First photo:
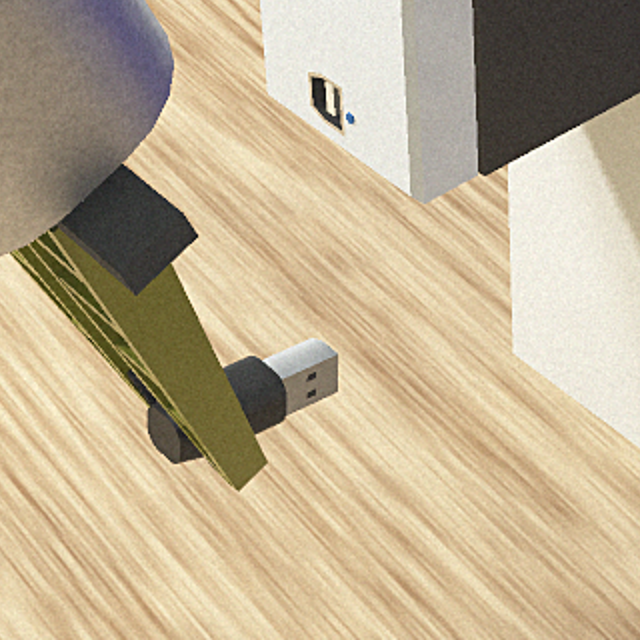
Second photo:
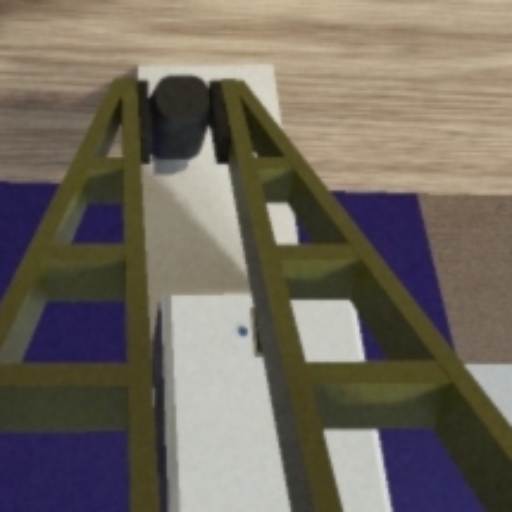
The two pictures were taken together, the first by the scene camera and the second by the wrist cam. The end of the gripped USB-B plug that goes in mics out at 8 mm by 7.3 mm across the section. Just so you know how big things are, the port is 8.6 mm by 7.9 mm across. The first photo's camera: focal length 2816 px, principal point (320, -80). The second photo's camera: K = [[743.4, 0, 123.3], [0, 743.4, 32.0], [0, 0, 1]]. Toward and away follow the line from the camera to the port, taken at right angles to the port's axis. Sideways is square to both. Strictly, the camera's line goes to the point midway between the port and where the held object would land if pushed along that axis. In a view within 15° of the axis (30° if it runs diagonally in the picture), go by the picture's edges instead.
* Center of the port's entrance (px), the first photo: (326, 100)
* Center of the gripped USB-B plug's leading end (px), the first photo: (326, 361)
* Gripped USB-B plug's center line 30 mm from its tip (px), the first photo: (177, 428)
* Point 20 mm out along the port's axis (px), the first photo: (231, 148)
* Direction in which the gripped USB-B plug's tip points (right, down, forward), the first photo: [0.80, -0.28, 0.53]
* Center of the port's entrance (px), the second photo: (274, 331)
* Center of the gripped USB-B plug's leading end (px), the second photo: (169, 157)
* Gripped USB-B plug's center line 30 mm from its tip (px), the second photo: (181, 101)
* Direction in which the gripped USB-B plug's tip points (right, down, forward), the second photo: [-0.02, 0.49, 0.87]
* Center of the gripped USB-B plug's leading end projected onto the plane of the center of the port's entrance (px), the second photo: (165, 192)
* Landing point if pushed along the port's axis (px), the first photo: (417, 310)
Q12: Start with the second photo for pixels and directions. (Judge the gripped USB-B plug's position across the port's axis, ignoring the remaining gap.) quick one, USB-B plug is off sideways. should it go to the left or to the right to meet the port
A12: to the right
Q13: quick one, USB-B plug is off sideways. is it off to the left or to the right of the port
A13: to the left
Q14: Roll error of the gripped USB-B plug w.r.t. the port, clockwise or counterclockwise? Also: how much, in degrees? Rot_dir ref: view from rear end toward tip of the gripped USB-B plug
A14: 0°
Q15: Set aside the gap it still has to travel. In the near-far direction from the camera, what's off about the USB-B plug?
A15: It's too far from the camera.
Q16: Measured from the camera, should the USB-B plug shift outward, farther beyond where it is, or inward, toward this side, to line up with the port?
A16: Inward
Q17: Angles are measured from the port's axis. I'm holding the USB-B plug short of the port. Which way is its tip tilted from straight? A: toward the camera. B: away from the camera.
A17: B
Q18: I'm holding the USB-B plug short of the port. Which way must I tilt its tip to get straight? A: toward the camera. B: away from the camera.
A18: A
